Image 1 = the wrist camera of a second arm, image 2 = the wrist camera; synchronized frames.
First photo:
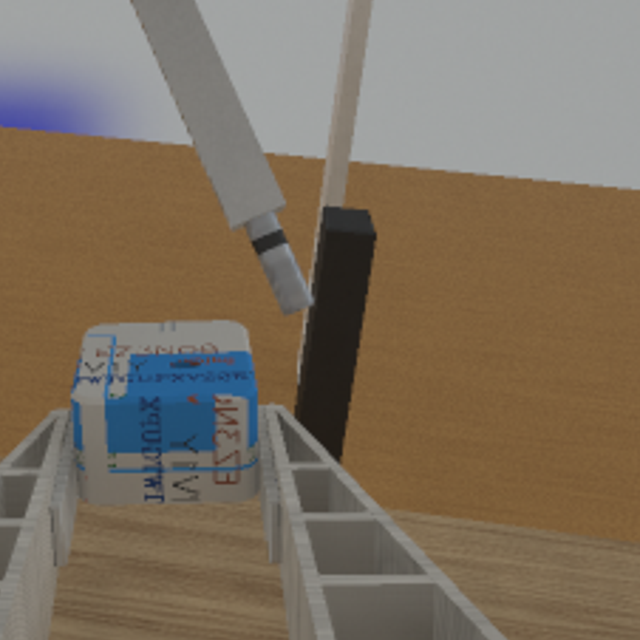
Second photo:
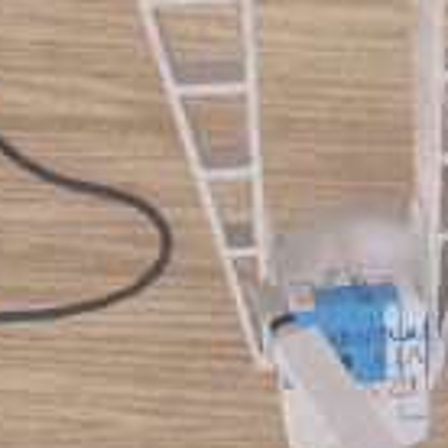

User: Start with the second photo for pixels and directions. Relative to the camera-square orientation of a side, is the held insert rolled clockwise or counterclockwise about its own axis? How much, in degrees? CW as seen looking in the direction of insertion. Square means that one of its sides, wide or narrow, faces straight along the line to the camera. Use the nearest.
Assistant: Can't tell exactly from this view: probably between 44.0 deg clockwise and 7.0 deg clockwise. A closer look or another angle would help.
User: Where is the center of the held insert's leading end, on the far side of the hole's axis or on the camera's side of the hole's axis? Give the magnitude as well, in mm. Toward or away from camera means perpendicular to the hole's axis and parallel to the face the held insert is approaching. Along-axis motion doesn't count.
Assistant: camera's side, 29.5 mm
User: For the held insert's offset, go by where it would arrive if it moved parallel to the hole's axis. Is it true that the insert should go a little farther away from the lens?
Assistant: Yes
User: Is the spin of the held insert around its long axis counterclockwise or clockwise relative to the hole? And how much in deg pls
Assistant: Hard to tell from this view: probably between 17.0 deg clockwise and 19.0 deg counterclockwise. A closer look or another angle would help.
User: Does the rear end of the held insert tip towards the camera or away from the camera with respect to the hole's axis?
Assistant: away
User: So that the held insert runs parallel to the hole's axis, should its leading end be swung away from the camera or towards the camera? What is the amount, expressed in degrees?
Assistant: away, 29.4 deg
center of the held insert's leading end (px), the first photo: [299, 310]
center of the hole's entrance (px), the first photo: [184, 363]
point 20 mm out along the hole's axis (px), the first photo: [180, 255]
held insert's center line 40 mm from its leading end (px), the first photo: [192, 69]
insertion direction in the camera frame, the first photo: [0.05, 0.95, 0.30]
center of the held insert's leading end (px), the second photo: [258, 287]
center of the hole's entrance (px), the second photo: [340, 364]
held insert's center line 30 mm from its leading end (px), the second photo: [334, 400]
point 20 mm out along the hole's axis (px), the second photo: [353, 406]
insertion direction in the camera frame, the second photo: [-0.17, -0.36, 0.92]
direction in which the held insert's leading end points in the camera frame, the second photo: [-0.50, -0.66, 0.56]
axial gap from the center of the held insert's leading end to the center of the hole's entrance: 19.5 mm
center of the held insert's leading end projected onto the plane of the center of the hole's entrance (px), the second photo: [252, 253]
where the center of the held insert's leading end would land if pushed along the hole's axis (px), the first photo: [299, 430]
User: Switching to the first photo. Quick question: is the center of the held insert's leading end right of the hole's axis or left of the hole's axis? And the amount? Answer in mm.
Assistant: right, 18.4 mm
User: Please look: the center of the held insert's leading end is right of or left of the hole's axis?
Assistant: right
